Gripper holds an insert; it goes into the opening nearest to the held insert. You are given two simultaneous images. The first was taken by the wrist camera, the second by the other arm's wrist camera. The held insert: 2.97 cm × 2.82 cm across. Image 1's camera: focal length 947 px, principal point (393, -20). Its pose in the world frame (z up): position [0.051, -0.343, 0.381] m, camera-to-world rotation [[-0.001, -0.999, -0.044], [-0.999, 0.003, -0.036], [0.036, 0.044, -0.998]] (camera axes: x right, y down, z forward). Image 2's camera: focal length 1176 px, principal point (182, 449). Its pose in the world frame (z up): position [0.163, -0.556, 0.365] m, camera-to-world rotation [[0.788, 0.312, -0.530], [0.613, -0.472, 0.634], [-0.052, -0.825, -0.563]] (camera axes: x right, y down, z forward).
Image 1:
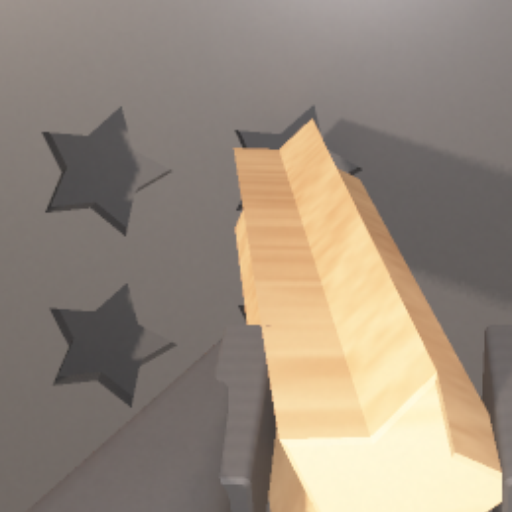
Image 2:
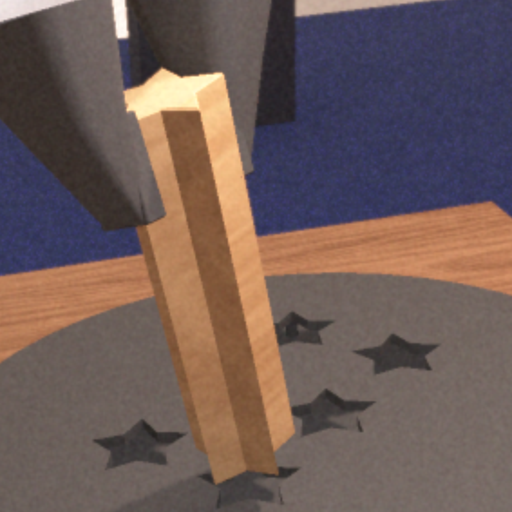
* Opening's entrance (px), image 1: (292, 170)
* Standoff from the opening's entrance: 10.4 mm
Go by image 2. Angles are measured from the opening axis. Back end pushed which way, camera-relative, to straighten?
Away from the camera.
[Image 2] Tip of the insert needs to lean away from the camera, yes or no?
No
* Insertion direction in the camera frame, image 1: [-0.04, -0.12, 0.99]
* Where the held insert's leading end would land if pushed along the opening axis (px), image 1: (294, 168)
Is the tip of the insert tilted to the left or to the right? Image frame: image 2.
The tip is tilted to the right.
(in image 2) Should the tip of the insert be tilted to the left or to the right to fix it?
The tip should be tilted to the left.
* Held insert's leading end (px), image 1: (291, 183)
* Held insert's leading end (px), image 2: (246, 452)
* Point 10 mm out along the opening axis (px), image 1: (289, 184)
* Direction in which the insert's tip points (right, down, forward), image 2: [0.21, 0.75, 0.63]
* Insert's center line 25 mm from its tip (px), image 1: (304, 223)
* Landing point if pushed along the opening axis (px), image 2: (248, 482)
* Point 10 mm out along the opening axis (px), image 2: (246, 452)
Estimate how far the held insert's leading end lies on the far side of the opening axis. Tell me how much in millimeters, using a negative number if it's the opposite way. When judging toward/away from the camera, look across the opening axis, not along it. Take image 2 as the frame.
-0.5
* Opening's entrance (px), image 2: (248, 481)
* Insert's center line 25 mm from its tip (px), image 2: (230, 384)
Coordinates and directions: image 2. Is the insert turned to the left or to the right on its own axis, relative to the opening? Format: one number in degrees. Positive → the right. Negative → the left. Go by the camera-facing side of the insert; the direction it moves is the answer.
0
